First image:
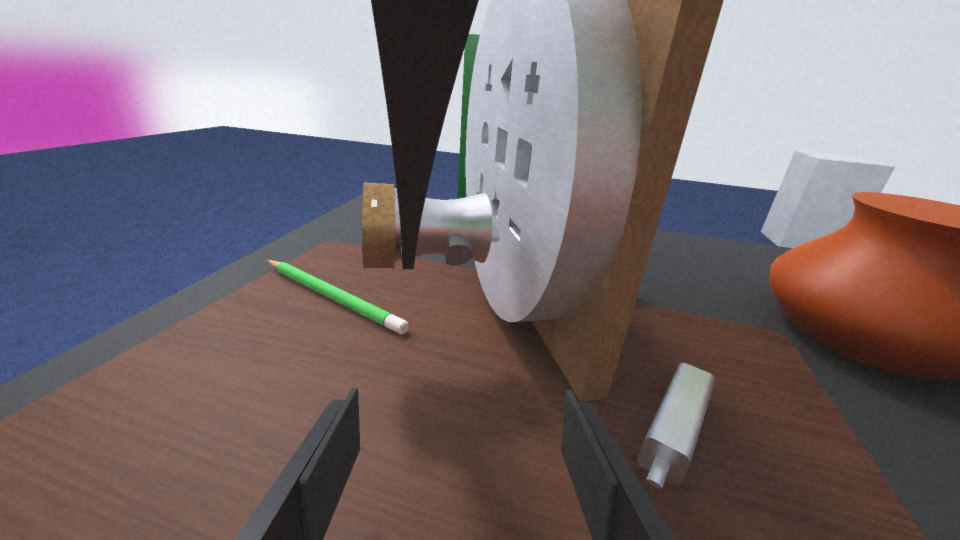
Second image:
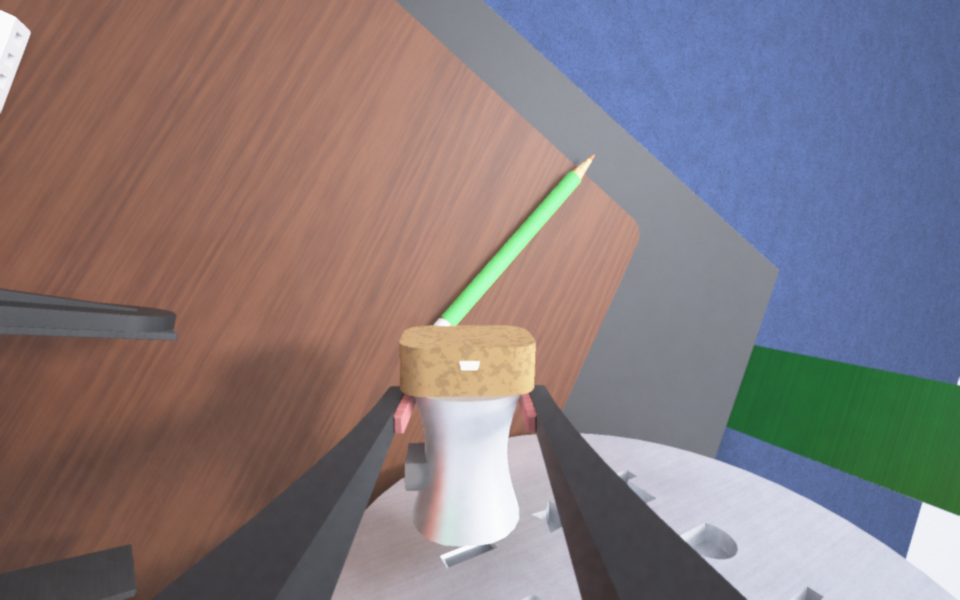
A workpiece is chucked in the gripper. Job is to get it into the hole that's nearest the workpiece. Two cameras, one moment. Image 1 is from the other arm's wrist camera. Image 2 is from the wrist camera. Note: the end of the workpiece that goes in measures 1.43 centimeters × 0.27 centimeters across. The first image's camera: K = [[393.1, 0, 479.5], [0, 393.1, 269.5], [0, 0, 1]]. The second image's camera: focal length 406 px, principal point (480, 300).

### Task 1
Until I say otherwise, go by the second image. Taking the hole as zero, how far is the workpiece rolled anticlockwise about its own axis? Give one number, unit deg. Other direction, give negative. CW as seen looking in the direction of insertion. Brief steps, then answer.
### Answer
Across its tip, its midline runs from (442, 528) to (487, 526)
Matched to the hole, that would run from (444, 534) to (485, 520)
So it's rolled about 24° clockwise
=> -24

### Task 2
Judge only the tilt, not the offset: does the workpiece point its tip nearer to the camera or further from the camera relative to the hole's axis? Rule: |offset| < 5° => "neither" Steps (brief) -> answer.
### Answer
If it were straight, the workpiece would be seen about 53° from end-on
It's seen about 51° from end-on
Its tail end leans 53 - 51 = 2° nearer to the camera, so its tip points further from the camera
=> neither

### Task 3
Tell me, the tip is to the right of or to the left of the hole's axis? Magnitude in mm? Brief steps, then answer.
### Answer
Tip at (465, 527), hole at (469, 551)
Gap along the axis ≈ 9.4 mm
Pushed straight in, it lands at (465, 555)
Its miss has a component of 3.5 px to the left
Scale that way ≈ 3.29 px/mm
Offset = 3.5 / 3.29 = 1.1 mm
=> Left, 1.1 mm

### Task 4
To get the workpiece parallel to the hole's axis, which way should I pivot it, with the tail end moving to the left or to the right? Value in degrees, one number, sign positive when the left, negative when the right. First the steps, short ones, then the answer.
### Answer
Tip at (465, 527)
50 mm back along its center line: (466, 367)
If it were straight, that would be at (462, 365)
The difference has a component of 4.1 px to the right
At about 3.56 px/mm, that's 4.1 / 3.56 = 1.2 mm
Its tail end leans asin(1.2 / 50) = 1° that way, so its tip points to the left
=> 1

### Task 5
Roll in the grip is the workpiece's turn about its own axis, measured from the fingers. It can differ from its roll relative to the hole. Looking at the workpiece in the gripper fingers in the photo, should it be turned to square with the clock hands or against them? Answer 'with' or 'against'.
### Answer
with

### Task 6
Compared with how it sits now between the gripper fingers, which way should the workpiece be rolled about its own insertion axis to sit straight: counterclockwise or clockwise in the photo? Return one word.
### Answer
clockwise

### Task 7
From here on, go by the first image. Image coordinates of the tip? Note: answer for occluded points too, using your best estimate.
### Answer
(496, 228)

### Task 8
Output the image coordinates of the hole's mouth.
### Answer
(514, 229)

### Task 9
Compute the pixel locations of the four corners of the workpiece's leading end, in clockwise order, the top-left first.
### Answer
(494, 216), (499, 237), (498, 241), (493, 220)

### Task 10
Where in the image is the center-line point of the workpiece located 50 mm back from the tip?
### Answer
(385, 225)

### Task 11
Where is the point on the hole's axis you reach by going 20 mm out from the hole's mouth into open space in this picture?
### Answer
(473, 229)

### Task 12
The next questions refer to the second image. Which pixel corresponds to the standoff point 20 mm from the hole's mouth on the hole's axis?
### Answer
(468, 491)

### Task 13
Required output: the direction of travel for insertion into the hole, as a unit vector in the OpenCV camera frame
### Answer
[0.01, 0.99, 0.13]

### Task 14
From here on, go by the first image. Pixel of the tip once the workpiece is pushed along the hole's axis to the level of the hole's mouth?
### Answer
(515, 228)
